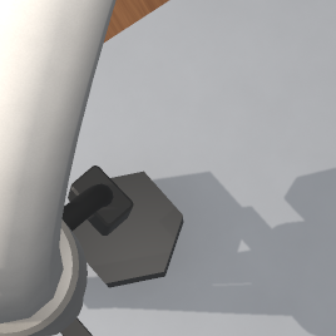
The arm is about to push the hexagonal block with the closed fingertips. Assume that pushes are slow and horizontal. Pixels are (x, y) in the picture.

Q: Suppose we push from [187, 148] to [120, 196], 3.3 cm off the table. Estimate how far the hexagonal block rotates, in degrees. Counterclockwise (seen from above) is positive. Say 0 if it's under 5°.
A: 17
